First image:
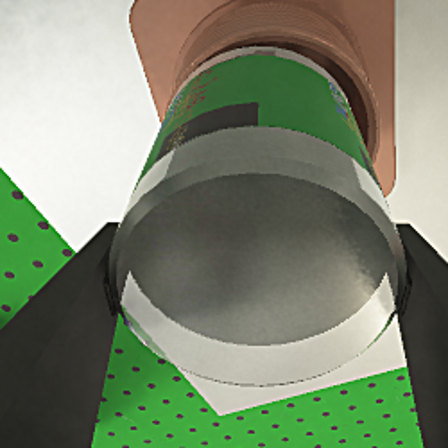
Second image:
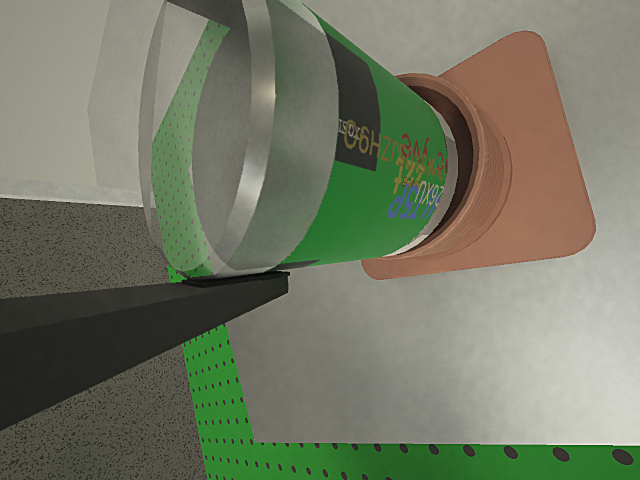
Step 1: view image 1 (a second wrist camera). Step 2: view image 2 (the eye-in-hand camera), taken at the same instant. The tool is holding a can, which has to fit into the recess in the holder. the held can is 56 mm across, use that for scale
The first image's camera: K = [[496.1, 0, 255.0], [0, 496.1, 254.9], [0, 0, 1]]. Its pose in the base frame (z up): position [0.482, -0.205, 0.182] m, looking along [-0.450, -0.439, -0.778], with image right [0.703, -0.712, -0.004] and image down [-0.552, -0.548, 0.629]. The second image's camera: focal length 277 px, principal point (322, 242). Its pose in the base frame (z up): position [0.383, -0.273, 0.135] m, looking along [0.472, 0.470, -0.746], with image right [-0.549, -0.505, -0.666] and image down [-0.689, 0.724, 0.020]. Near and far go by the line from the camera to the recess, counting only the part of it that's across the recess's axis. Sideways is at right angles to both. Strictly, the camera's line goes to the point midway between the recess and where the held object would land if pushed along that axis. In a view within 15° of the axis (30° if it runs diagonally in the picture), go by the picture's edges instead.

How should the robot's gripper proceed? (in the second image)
Shift the can 3.8 mm toward the top of the picture. Then slide it straight in.
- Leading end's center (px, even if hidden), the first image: (259, 143)
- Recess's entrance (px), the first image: (271, 145)
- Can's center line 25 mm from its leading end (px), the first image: (258, 183)
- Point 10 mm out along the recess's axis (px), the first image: (272, 161)
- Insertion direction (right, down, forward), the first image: [0.00, -0.63, 0.78]
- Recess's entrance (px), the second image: (382, 170)
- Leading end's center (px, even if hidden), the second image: (378, 179)
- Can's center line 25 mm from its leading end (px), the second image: (333, 168)
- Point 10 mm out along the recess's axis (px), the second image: (368, 164)
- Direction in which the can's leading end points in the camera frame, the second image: [0.69, -0.03, 0.72]
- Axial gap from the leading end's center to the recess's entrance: 1.1 mm
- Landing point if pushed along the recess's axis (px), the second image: (380, 180)
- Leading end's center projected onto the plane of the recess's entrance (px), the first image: (259, 141)

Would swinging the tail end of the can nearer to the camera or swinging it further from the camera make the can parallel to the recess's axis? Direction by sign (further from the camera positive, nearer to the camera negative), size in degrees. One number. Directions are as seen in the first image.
2.1
